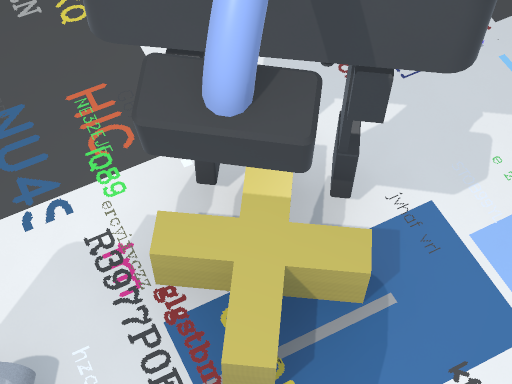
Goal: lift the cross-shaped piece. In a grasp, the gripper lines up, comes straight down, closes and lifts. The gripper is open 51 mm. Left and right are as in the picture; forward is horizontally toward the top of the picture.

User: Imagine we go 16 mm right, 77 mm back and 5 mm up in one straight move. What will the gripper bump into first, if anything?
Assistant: The cross-shaped piece
